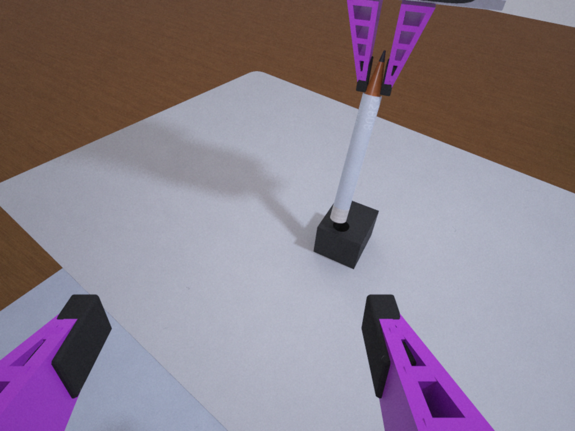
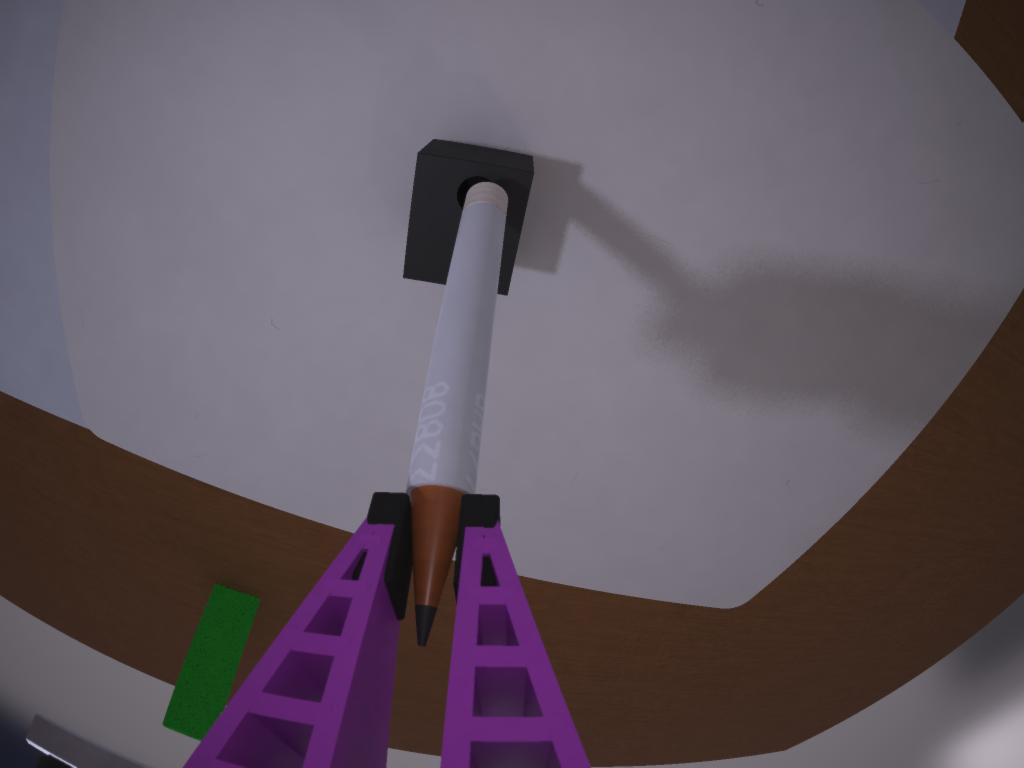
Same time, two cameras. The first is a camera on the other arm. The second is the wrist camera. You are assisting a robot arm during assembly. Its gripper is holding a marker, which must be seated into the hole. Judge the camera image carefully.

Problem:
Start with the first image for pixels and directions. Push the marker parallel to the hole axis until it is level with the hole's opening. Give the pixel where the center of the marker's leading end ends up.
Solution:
[336, 225]

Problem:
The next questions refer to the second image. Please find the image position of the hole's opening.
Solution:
[477, 196]

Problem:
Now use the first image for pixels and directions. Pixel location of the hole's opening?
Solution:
[341, 225]

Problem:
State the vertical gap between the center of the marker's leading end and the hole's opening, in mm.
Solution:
7.4 mm

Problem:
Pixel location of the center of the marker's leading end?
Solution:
[337, 219]

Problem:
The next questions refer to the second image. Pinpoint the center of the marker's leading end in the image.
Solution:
[487, 198]

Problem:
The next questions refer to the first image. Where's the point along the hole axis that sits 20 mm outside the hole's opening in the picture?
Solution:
[344, 209]

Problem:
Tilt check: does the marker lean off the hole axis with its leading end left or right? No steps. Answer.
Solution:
Left

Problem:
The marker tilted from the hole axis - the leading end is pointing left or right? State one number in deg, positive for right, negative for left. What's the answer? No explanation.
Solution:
-3.0

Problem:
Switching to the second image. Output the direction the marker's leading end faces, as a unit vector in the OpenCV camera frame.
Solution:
[0.06, -0.80, 0.59]

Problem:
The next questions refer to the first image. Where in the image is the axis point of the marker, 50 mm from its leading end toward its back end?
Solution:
[352, 167]

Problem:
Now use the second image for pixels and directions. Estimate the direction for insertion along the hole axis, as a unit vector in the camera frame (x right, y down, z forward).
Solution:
[0.02, -0.58, 0.81]

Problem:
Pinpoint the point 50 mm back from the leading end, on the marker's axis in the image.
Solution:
[470, 296]

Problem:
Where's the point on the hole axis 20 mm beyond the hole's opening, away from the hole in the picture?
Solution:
[472, 211]

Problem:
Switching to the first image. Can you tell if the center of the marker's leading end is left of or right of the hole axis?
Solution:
Left

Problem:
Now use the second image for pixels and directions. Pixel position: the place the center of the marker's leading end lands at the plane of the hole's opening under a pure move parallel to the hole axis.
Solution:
[488, 192]

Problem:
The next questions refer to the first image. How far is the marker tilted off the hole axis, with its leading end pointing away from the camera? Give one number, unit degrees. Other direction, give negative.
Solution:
-17.7

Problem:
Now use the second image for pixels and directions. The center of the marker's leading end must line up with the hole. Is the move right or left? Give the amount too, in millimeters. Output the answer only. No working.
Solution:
Left, 3.5 mm

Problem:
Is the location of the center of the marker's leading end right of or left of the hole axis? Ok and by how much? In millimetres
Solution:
Right, 3.5 mm

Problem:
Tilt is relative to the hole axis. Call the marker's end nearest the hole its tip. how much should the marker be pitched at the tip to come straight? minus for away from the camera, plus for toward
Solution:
-17.6°

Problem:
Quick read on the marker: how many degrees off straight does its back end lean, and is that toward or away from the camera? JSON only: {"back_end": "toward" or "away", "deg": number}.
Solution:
{"back_end": "away", "deg": 17.6}
